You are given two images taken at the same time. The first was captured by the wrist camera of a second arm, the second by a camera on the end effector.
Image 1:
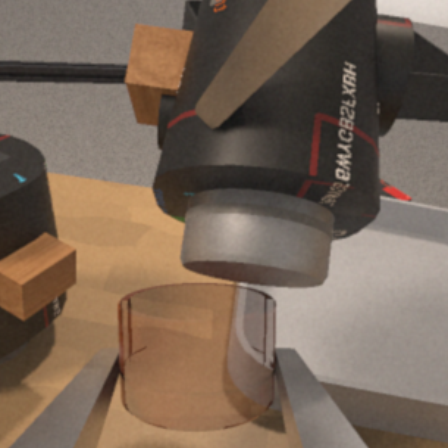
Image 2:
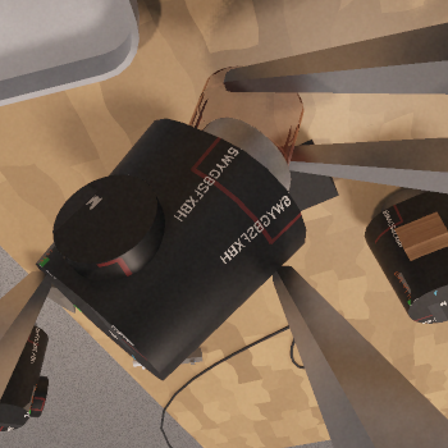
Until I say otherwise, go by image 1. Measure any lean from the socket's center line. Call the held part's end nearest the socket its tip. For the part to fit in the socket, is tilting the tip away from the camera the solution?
Yes
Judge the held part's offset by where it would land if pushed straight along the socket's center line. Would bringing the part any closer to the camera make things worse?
Yes
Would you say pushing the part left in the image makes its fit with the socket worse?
No
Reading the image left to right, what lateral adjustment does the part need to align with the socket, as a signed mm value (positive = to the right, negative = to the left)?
-12.0 mm
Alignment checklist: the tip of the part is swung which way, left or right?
left
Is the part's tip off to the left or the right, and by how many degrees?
The left, 8°
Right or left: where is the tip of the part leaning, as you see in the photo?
left
